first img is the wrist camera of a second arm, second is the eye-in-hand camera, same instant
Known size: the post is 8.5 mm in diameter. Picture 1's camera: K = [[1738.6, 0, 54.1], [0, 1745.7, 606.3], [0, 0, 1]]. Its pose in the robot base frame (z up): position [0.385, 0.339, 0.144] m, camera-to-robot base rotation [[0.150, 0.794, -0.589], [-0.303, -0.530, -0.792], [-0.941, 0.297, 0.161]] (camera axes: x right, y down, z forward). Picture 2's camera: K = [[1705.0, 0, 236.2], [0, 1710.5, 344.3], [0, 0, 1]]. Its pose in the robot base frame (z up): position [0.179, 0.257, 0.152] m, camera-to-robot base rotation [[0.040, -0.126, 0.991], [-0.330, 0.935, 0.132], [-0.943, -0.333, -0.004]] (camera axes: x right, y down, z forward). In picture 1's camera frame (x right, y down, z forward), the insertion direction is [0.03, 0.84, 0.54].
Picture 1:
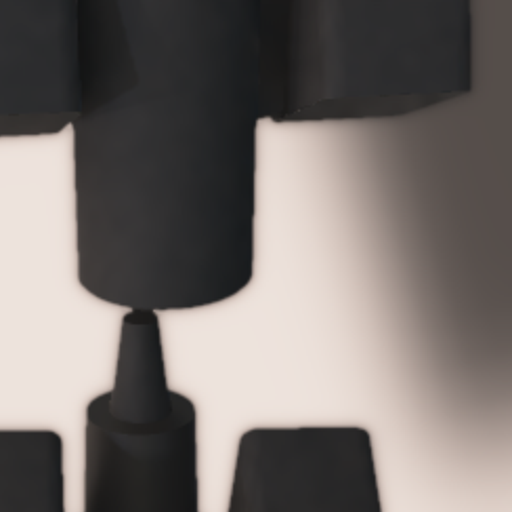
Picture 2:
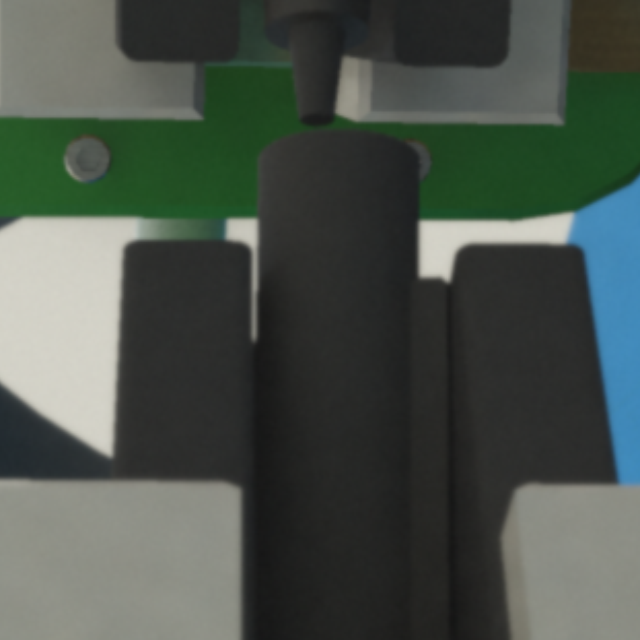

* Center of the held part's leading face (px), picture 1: (165, 277)
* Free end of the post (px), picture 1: (140, 317)
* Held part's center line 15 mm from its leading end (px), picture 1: (163, 44)
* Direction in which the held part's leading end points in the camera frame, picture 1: [0.04, 0.84, 0.54]
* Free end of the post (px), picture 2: (316, 120)
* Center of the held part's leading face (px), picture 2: (339, 155)
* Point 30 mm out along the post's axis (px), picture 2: (315, 536)
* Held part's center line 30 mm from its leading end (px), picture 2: (334, 576)
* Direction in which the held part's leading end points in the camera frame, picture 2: [0.02, -0.97, 0.24]
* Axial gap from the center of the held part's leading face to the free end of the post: 0.0027 m
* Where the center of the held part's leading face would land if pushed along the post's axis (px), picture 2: (339, 121)
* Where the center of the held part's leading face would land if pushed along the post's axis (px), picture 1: (164, 315)

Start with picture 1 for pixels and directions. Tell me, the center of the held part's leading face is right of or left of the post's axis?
Right

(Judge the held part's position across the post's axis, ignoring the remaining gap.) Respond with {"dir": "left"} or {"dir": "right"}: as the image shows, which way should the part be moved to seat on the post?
{"dir": "left"}
